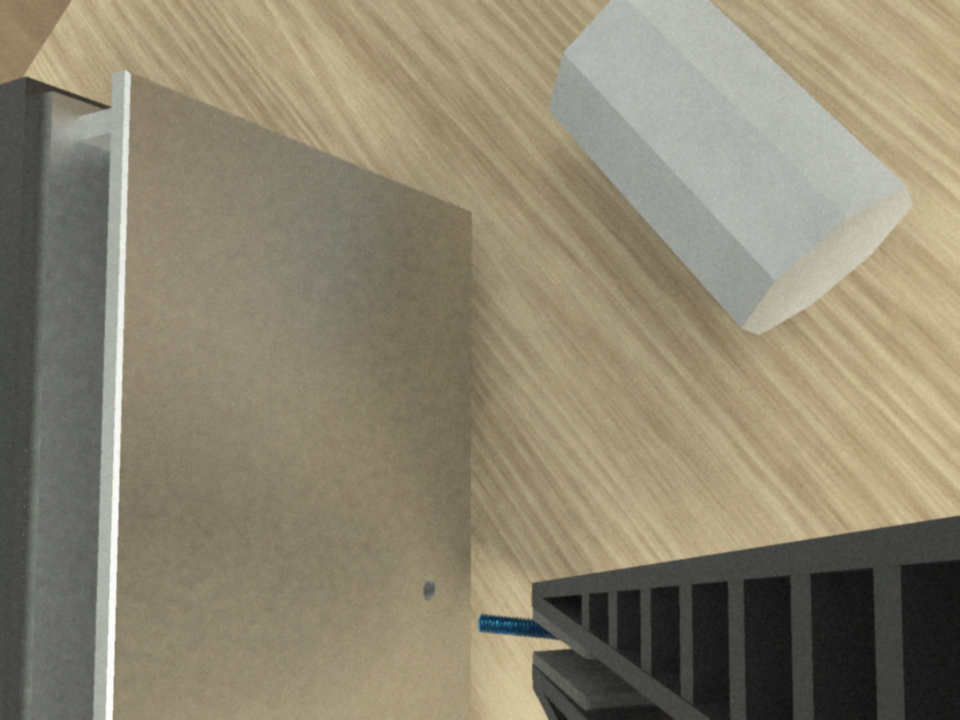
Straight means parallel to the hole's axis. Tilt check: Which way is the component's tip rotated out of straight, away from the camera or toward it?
The tip is rotated 10° toward the camera.

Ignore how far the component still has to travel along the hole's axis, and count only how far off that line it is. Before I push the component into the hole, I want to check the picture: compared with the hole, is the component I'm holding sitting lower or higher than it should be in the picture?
lower

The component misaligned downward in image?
Yes

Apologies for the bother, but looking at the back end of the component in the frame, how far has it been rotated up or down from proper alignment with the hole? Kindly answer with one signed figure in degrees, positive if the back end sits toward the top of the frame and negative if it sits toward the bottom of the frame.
+2°

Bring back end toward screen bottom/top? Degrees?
Toward screen bottom, 2°
